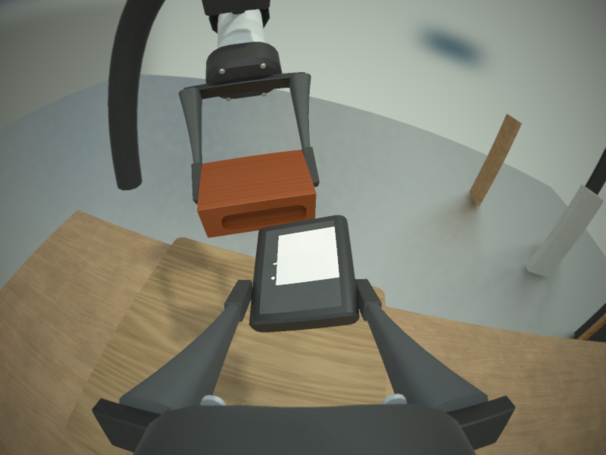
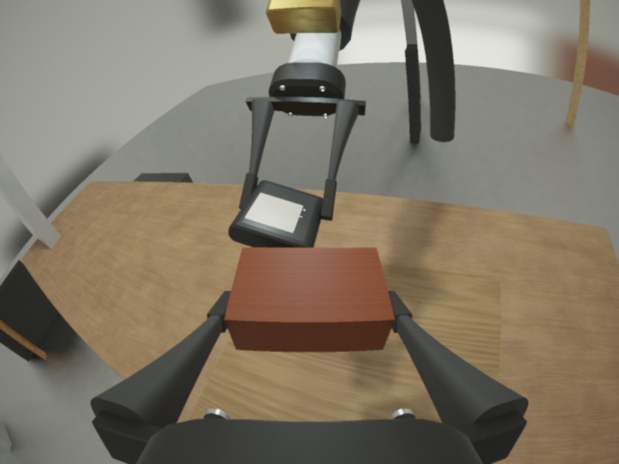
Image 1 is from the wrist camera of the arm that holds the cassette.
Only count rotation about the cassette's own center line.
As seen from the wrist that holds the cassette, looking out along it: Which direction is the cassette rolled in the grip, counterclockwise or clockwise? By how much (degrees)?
counterclockwise, 14°
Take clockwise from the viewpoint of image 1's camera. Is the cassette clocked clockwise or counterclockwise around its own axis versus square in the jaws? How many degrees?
counterclockwise, 14°
